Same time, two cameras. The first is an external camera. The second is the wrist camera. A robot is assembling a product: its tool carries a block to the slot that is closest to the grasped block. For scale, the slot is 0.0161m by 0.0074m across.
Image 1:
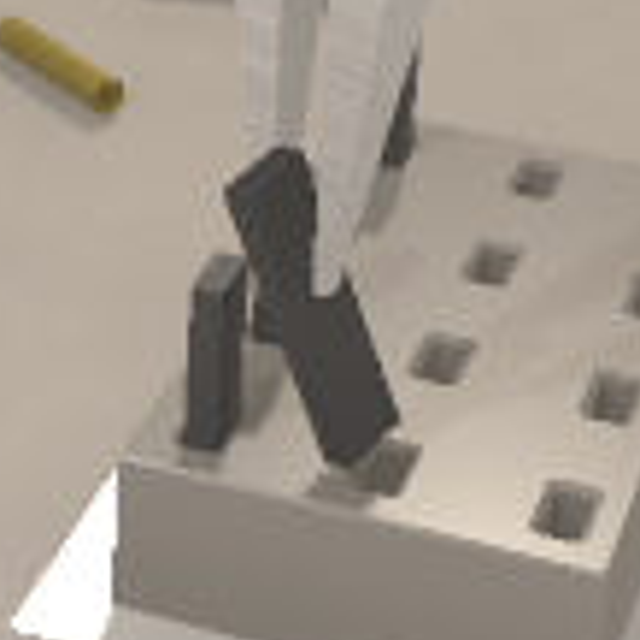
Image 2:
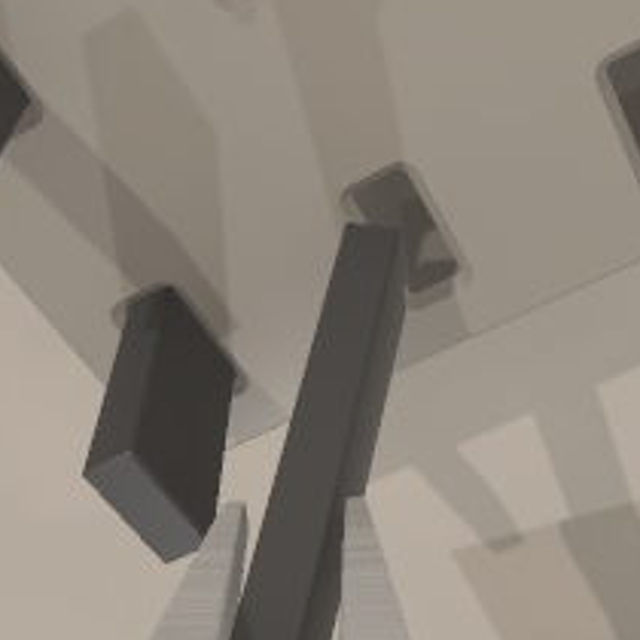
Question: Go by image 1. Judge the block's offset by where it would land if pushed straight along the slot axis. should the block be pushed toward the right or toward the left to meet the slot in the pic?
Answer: toward the right
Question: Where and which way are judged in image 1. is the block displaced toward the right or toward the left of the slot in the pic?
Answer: toward the left
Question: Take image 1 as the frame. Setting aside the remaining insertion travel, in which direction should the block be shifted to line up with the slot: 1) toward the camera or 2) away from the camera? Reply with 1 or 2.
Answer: 1
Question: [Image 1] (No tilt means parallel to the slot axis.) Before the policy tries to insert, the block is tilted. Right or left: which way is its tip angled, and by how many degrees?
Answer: Right, 21 degrees
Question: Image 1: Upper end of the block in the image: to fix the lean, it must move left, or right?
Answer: right
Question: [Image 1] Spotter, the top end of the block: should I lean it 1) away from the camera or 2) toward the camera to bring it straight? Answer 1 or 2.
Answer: 1
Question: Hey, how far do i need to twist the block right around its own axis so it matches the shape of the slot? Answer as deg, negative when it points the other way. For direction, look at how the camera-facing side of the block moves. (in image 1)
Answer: +27
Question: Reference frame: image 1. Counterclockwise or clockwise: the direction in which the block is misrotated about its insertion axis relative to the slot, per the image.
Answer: clockwise
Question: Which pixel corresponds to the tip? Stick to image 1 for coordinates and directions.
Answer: (363,442)
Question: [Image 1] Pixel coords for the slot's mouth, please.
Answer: (385,466)
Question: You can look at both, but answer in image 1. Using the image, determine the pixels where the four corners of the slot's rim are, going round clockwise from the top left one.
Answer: (377,439), (416,449), (393,493), (353,483)
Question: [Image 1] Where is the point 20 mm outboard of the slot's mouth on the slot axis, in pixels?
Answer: (393,371)
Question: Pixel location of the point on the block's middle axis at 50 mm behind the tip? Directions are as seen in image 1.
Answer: (279,218)
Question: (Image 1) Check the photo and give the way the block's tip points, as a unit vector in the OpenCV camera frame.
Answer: [0.36, 0.85, 0.38]
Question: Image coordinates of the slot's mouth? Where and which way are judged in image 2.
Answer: (408,239)
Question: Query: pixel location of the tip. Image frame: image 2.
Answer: (377,268)
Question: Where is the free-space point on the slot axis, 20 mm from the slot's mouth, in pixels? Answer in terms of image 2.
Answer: (415,325)
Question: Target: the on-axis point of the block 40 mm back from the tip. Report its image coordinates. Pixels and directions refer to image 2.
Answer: (306,551)
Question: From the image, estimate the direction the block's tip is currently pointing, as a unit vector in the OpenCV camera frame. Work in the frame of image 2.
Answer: [0.15, -0.83, 0.54]
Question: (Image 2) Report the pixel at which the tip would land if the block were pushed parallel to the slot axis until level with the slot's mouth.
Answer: (376,253)
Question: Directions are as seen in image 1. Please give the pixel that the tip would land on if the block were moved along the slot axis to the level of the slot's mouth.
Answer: (362,460)
